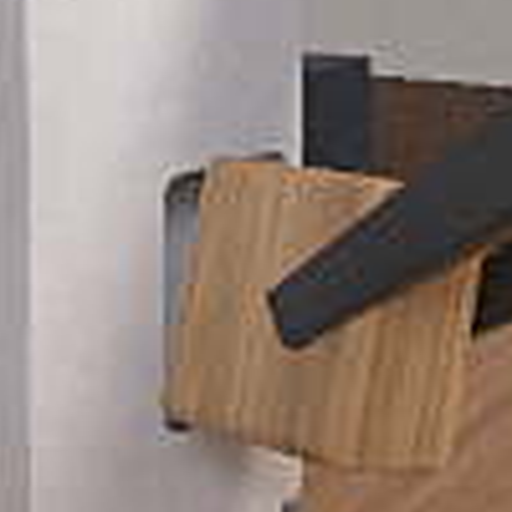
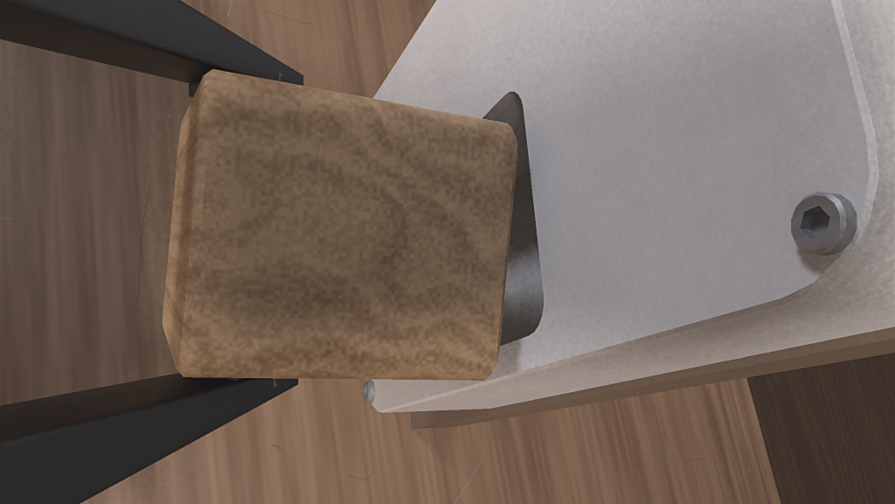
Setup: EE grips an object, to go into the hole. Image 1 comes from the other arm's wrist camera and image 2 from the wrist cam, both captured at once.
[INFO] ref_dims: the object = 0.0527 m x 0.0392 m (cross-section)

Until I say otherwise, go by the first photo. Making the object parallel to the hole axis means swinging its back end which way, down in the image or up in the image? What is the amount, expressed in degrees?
0.4 deg down
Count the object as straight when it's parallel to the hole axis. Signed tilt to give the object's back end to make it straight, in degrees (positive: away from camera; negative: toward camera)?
+1.7°
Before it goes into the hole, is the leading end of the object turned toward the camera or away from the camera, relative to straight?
away
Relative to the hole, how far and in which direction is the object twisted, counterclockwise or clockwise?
It's twisted 18.4° clockwise.
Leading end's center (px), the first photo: [242, 290]
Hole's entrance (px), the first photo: [228, 287]
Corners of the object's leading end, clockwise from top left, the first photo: [208, 155], [319, 183], [275, 418], [156, 411]
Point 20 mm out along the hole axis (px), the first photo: [304, 305]
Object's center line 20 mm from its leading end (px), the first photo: [317, 307]
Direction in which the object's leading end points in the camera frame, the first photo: [-0.76, -0.01, 0.65]
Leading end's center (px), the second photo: [439, 248]
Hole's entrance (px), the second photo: [459, 249]
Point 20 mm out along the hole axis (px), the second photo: [352, 242]
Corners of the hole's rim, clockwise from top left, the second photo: [520, 79], [547, 329], [412, 377], [403, 198]
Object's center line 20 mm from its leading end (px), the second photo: [331, 237]
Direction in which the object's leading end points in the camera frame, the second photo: [0.91, 0.08, 0.41]
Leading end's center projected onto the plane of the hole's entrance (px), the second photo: [459, 249]
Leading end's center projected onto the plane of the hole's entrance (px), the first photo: [228, 287]
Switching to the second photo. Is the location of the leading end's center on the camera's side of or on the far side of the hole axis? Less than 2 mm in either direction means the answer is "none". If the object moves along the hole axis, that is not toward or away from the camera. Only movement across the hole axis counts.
none
